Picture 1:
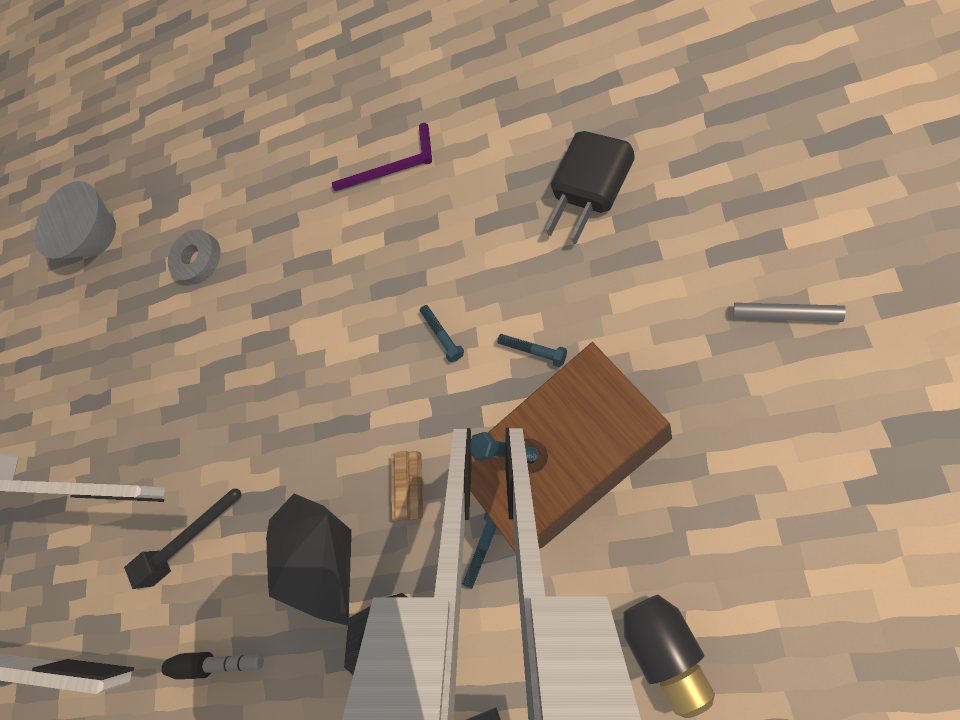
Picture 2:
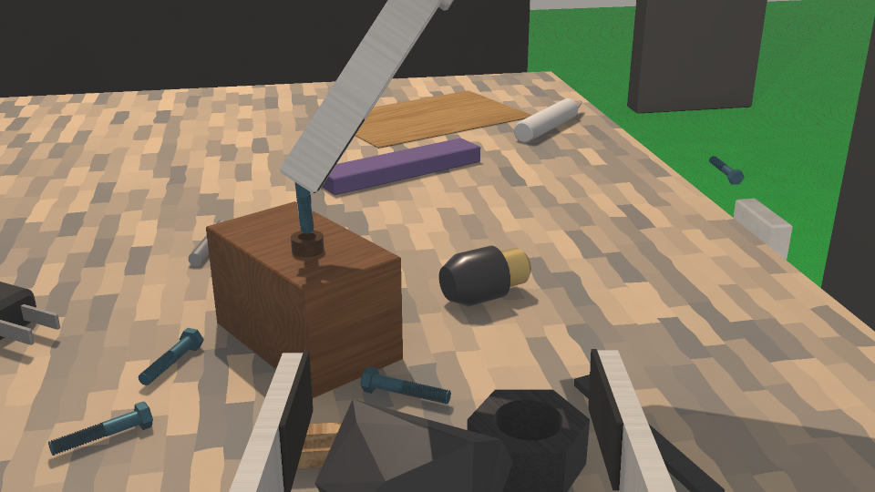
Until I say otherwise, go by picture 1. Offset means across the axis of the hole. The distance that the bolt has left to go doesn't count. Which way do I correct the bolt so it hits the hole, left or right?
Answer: left

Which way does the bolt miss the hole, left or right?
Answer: right

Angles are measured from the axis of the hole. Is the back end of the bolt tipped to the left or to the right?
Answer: left

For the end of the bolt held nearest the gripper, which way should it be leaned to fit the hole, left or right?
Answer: right

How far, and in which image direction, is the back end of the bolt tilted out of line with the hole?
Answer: 17.7° to the left
